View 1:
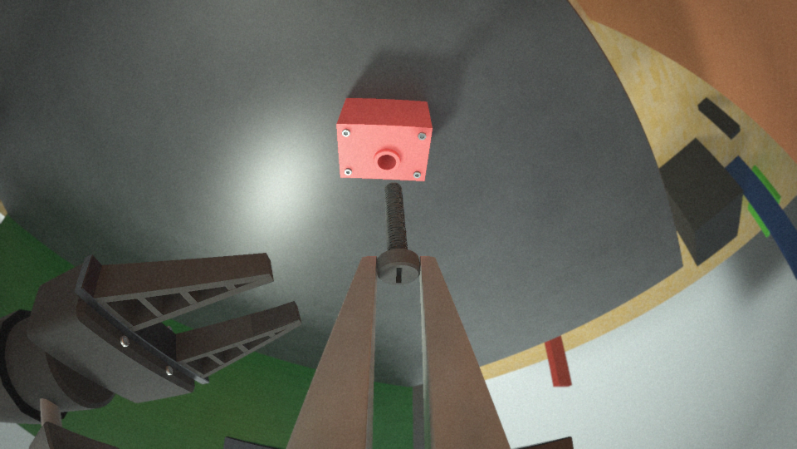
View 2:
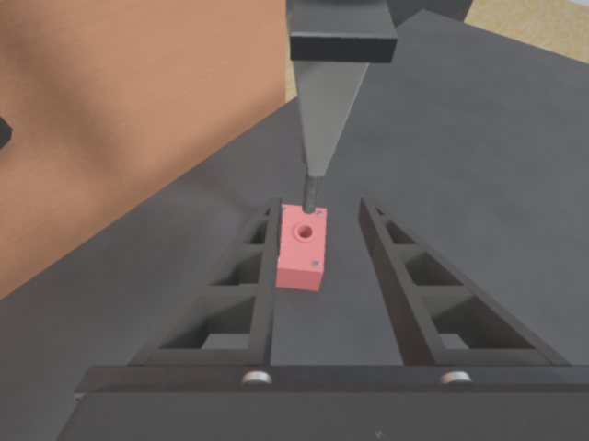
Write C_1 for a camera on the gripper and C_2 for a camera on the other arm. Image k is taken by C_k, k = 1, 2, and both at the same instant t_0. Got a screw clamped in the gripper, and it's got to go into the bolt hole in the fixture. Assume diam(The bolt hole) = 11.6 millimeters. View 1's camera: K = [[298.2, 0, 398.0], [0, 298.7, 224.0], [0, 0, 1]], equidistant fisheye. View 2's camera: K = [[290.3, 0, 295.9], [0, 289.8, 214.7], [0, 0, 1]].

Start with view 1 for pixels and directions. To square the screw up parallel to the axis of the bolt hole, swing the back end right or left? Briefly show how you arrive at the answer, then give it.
Leading end at (393, 188)
50 mm back along its center line: (398, 264)
If it were straight, that would be at (391, 262)
The difference has a component of 6.9 px right
At about 2.25 px/mm, that's 6.9 / 2.25 = 3.1 mm
Its back end leans asin(3.1 / 50) = 4° that way, so its leading end points left
Final answer: left
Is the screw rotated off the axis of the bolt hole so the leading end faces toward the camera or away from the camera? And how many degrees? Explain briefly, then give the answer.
Leading end at (393, 188)
50 mm back along its center line: (398, 264)
If it were straight, that would be at (391, 262)
The difference has a component of 1.9 px away from the camera
At about 1.29 px/mm, that's 1.9 / 1.29 = 1.5 mm
Its back end leans asin(1.5 / 50) = 2° that way, so its leading end points toward the camera
Final answer: toward, 2 degrees
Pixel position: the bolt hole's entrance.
(386, 162)
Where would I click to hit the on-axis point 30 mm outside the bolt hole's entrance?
(385, 194)
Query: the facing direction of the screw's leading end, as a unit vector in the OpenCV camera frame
[-0.06, -0.76, 0.65]
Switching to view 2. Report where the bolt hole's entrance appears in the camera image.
(305, 231)
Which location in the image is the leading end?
(308, 209)
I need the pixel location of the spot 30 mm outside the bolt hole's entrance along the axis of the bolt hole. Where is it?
(307, 208)
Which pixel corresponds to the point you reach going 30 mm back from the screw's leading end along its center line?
(313, 179)
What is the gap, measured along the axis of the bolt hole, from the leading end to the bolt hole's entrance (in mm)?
23.5 mm
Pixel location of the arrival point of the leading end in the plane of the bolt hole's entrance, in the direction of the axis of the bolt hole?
(306, 227)
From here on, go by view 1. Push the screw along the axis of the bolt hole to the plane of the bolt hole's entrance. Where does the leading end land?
(393, 163)
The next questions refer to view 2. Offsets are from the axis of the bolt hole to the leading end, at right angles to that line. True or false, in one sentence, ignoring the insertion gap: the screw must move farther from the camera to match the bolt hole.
False, it must not move farther from the camera.
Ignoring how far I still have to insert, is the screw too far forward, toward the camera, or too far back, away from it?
It's too far back.
